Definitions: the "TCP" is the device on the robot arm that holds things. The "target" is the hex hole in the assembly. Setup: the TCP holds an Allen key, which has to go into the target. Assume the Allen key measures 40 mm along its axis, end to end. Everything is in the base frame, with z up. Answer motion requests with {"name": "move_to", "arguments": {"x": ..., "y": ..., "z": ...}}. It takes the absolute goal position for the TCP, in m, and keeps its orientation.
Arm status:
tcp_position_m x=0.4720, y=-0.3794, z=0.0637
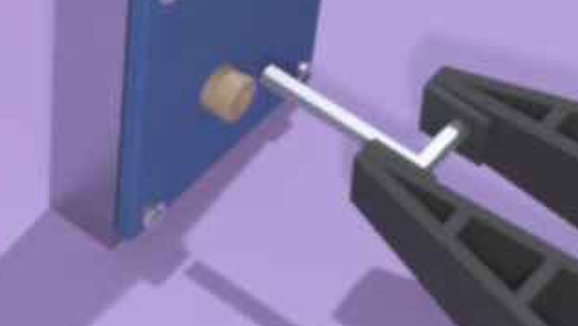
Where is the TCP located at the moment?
x=0.4720, y=-0.3794, z=0.0637

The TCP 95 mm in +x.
{"name": "move_to", "arguments": {"x": 0.5670, "y": -0.3794, "z": 0.0637}}
